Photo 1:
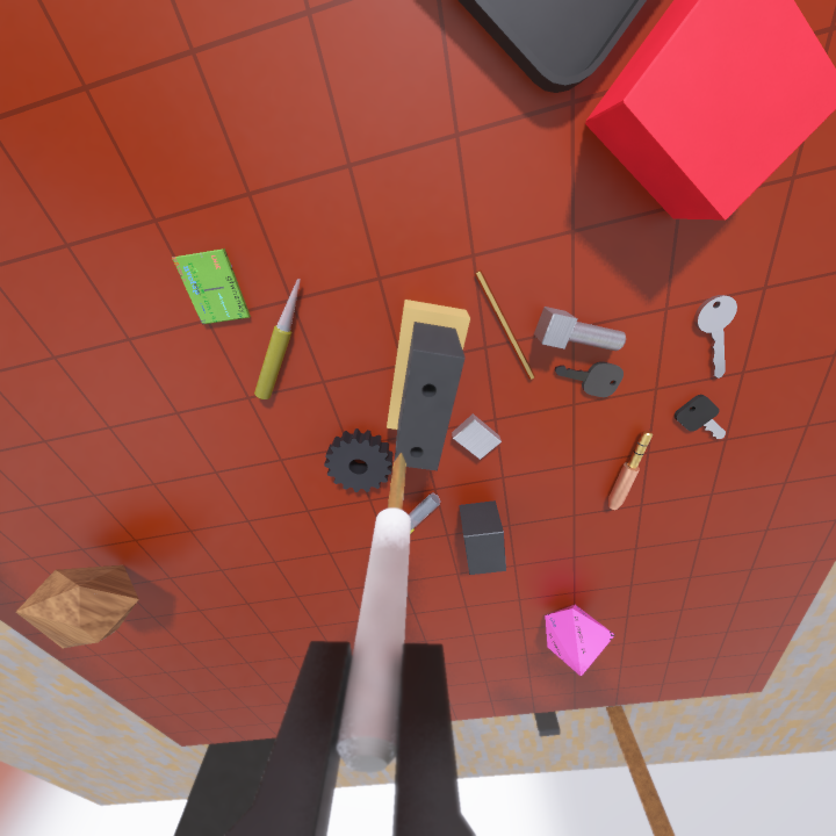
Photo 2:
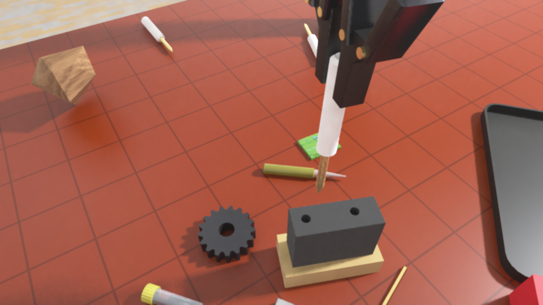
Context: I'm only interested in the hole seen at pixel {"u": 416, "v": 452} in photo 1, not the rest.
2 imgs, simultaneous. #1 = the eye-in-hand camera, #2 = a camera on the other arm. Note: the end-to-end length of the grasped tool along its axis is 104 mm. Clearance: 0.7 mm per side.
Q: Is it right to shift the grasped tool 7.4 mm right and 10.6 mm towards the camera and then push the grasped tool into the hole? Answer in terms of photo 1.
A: No. That move goes the wrong way. Move the grasped tool 7.4 mm right and 10.6 mm away from the camera. Then slide it straight in.
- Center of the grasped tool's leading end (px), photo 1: (401, 453)
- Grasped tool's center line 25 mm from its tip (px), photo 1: (397, 490)
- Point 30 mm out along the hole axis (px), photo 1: (416, 493)
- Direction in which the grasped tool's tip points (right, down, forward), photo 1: [0.02, -0.48, 0.88]
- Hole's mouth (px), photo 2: (305, 218)
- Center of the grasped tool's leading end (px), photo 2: (318, 192)
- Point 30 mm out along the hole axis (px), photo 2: (309, 192)
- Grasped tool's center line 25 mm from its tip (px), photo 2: (322, 168)
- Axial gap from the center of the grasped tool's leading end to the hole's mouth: 16.1 mm
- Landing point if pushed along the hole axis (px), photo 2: (316, 206)
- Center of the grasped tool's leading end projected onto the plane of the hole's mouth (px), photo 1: (402, 434)
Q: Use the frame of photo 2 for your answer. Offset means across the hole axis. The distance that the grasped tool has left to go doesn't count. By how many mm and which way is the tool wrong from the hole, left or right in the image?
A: 5.9 mm right
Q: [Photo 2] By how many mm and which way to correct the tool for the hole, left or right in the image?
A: 5.9 mm left
